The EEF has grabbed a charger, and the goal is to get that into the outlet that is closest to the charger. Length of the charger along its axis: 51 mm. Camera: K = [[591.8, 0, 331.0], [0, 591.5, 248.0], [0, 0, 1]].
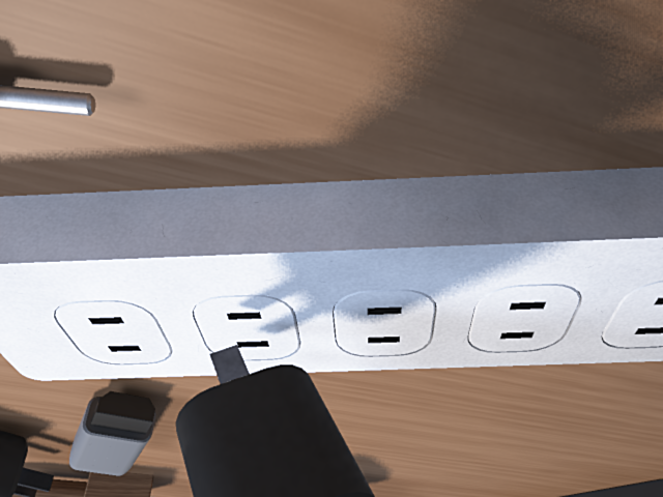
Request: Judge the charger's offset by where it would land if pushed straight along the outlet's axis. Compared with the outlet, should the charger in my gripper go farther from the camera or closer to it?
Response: It should go closer to the camera.
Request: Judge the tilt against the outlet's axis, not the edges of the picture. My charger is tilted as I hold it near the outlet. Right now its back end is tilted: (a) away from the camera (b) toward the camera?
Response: b
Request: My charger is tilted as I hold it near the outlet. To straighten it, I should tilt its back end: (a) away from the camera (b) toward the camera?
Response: a
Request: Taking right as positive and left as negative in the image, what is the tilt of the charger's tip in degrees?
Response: -19.9°
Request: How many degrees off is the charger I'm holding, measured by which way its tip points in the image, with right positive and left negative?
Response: -19.9°
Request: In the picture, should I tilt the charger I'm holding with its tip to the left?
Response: No
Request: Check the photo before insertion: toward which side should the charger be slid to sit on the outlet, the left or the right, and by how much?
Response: The right, 3.7 mm
